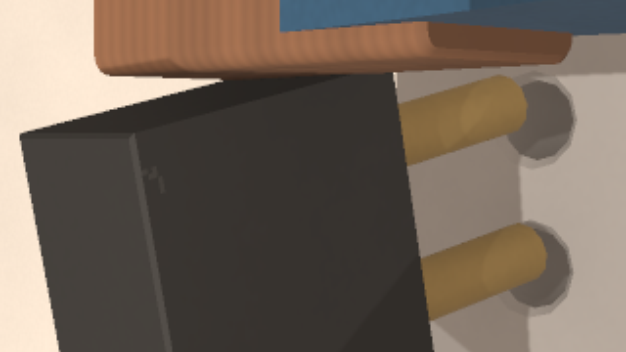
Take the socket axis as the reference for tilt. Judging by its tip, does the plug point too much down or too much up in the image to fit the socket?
up
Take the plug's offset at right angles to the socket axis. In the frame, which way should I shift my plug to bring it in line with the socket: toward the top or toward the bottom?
bottom
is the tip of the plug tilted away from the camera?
no
